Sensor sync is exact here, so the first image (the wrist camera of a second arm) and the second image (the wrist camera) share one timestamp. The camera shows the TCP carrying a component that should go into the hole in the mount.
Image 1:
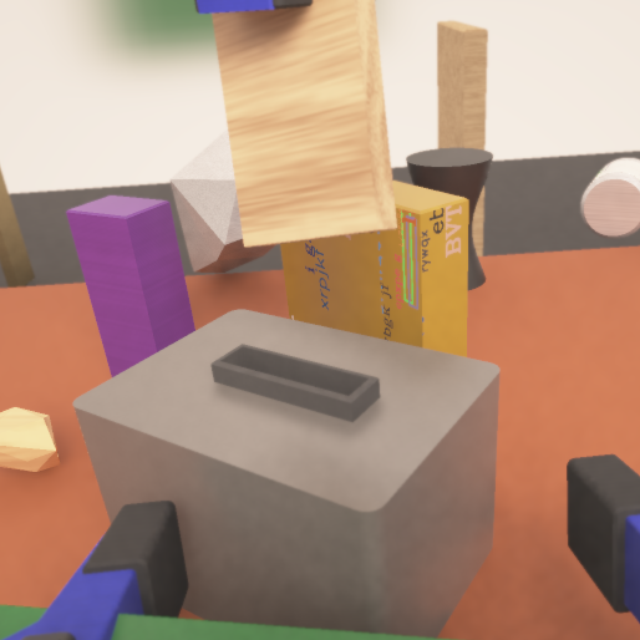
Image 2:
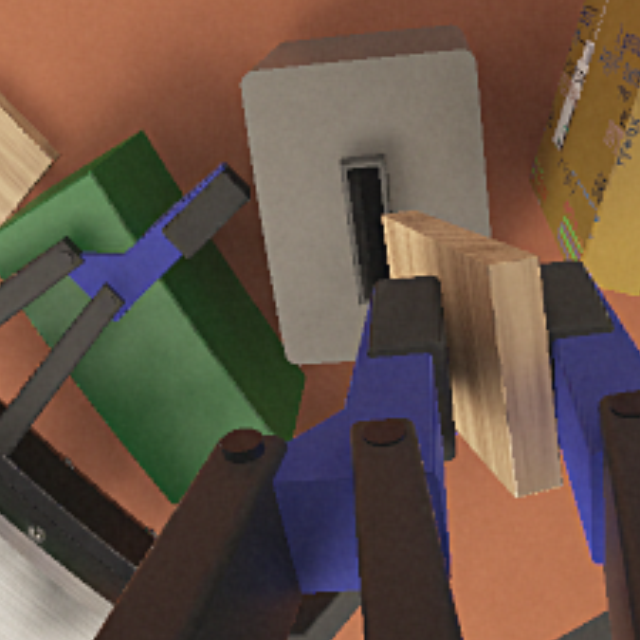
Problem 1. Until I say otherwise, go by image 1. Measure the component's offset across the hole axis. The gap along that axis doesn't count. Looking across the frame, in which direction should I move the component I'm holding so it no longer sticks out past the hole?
To the left.
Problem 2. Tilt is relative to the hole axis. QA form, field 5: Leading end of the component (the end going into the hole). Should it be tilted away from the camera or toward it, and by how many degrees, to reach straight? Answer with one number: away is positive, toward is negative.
18.9°
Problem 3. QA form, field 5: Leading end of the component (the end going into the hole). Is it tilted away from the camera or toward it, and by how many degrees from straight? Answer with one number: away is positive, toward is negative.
-18.9°
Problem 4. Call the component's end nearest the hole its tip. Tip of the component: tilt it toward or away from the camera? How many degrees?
Away, 18.9°
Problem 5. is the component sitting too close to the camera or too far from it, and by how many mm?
too far from the camera, 4.5 mm
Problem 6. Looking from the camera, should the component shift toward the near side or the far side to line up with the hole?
Near side
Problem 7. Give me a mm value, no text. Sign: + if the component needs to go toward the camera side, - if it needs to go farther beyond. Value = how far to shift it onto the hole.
4.5
